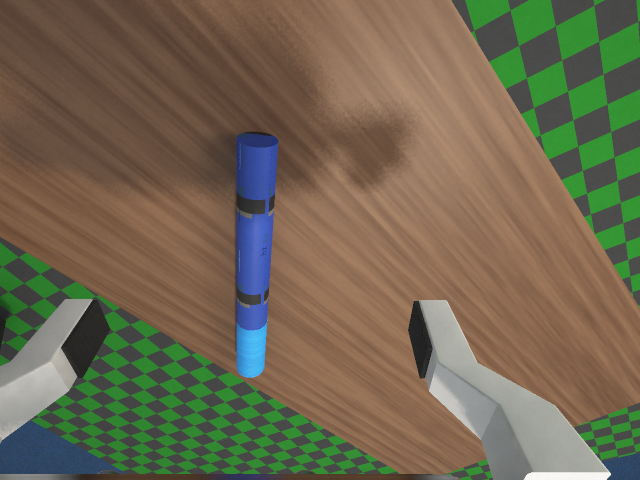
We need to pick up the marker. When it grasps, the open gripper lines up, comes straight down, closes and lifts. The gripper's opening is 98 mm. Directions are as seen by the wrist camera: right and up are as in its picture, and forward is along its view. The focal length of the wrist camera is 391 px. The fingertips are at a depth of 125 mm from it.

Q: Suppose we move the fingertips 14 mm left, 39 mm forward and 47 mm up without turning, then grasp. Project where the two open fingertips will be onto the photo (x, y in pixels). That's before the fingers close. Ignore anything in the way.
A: (122, 185) and (355, 186)

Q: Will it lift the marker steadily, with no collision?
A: Yes
